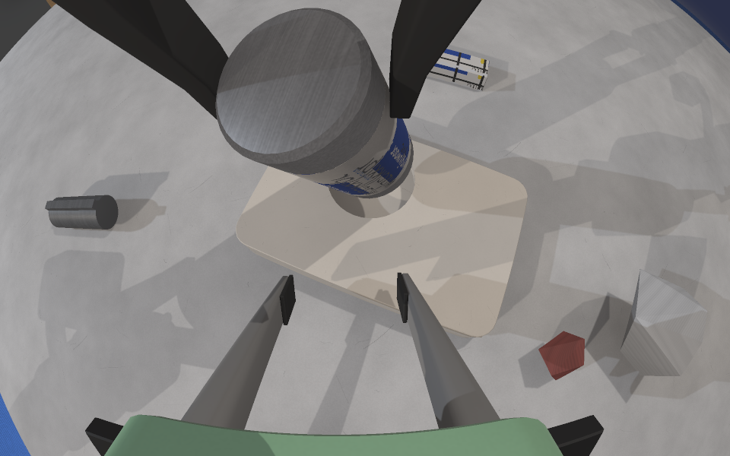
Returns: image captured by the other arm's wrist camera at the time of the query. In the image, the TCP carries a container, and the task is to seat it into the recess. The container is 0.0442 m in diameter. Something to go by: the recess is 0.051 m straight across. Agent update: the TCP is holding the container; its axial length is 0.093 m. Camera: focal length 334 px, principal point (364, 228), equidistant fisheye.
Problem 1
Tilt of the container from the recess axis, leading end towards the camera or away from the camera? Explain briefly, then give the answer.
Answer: Leading end at (370, 155)
50 mm back along its center line: (337, 125)
If it were straight, that would be at (368, 85)
The difference has a component of 32.0 px towards the camera
At about 2.03 px/mm, that's 32.0 / 2.03 = 15.8 mm
Its rear end leans asin(15.8 / 50) = 18° that way, so its leading end points away from the camera
=> Away
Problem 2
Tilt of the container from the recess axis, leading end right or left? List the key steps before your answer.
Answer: Leading end at (370, 155)
50 mm back along its center line: (337, 125)
If it were straight, that would be at (368, 85)
The difference has a component of 30.9 px left
At about 2.73 px/mm, that's 30.9 / 2.73 = 11.3 mm
Its rear end leans asin(11.3 / 50) = 13° that way, so its leading end points right
=> Right
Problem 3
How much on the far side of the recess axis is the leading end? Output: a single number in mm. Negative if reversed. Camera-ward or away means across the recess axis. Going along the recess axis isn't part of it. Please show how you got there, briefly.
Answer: Leading end at (370, 155), recess at (371, 177)
Gap along the axis ≈ 28.7 mm
Pushed straight in, it lands at (370, 181)
Its miss has a component of 4.1 px towards the camera
Scale that way ≈ 1.52 px/mm
Offset = 4.1 / 1.52 = 2.7 mm
=> -2.7
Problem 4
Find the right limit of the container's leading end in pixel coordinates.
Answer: (409, 153)
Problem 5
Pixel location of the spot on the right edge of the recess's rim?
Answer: (414, 177)
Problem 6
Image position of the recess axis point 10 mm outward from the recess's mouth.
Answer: (371, 168)
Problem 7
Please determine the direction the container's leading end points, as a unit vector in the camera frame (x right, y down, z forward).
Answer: [0.25, 0.01, 0.97]
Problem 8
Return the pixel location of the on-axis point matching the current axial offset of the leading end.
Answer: (371, 150)
